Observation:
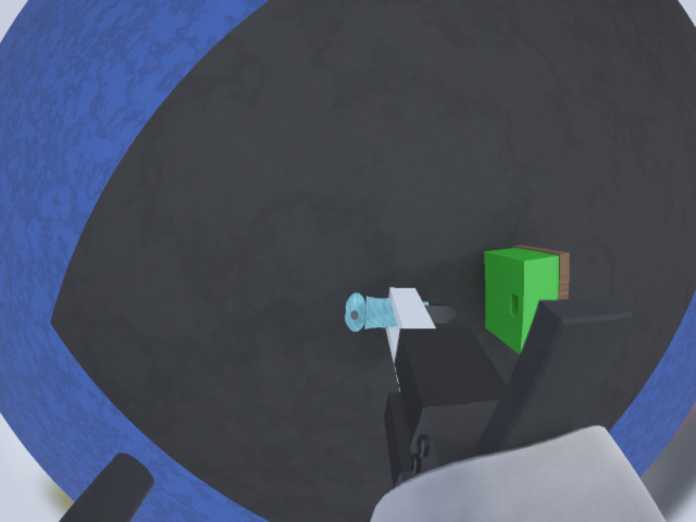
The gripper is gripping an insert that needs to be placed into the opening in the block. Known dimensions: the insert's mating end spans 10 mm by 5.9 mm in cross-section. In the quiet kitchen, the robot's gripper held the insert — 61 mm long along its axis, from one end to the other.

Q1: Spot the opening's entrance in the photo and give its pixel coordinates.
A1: (514, 305)
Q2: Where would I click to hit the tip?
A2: (454, 313)
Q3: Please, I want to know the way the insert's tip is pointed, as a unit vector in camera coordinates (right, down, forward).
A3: [1.00, 0.04, 0.01]
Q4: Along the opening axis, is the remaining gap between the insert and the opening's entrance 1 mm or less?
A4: no
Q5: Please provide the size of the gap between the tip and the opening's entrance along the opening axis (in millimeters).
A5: 30
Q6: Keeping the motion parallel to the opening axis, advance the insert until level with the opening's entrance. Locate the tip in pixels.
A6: (501, 304)
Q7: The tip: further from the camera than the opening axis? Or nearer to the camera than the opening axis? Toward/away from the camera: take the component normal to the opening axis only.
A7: further
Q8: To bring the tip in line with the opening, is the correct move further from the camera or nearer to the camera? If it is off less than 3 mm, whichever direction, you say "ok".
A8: nearer
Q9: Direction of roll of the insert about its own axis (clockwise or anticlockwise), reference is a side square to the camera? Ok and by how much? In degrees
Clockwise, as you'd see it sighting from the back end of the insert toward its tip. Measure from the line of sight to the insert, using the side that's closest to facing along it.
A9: Hard to tell from this view: probably between 19 degrees clockwise and 9 degrees anticlockwise. I'd look again from closer, or from another side.
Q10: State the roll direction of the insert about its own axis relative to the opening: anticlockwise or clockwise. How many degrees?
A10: Hard to tell from this view: probably between 1 degree anticlockwise and 30 degrees anticlockwise. A closer look or another angle would help.
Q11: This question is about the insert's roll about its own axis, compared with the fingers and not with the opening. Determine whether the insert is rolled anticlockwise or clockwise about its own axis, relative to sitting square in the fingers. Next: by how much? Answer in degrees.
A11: Hard to tell from this view: probably between 12 degrees anticlockwise and 40 degrees anticlockwise. I'd look again from closer, or from another side.
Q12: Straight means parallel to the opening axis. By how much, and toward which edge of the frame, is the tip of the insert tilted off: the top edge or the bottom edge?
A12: 8° toward the bottom edge
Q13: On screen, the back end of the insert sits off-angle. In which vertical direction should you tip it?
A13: Down
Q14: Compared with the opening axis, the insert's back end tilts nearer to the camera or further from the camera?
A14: nearer
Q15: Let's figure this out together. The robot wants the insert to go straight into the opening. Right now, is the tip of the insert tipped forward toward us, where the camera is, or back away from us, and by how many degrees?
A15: Back away from us, 4 degrees.
